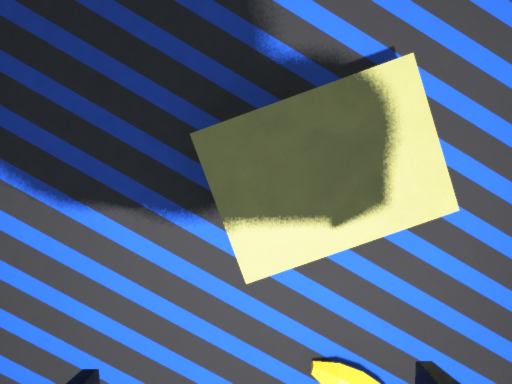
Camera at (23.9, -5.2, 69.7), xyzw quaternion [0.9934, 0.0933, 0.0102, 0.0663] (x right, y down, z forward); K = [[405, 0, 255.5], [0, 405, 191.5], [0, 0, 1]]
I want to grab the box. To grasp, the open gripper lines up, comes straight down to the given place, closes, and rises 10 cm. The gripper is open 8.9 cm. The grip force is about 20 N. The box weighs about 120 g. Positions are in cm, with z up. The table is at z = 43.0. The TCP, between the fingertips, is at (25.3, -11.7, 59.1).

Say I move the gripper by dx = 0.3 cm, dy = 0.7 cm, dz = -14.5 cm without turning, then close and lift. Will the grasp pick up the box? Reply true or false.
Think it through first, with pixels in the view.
Open fingertips: (192, 235) and (332, 232)
Their height above the table: 1.6 cm
Way in: a finger hits the box at (344, 246).
Answer: false

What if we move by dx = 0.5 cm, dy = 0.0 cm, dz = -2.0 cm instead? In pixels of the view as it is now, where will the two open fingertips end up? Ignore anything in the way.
(137, 346) and (405, 339)

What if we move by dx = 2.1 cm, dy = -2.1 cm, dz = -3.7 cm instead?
(182, 382) and (415, 377)

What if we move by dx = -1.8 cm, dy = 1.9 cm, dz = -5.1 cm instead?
(108, 251) and (331, 246)
